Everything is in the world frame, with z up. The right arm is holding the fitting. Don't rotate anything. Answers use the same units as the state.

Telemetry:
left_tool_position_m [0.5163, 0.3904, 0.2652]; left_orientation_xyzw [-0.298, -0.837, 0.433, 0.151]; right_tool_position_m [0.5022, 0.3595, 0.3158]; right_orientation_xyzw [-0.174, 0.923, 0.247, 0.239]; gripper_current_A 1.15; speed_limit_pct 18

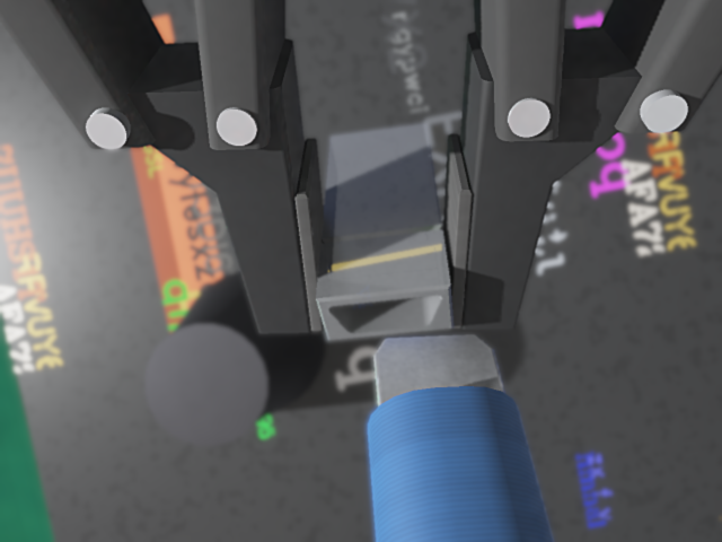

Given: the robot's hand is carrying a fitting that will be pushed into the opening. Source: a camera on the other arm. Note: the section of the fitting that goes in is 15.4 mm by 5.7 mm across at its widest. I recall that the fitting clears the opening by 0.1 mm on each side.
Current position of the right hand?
[0.5022, 0.3595, 0.3158]

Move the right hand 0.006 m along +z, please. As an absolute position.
[0.5022, 0.3595, 0.3218]
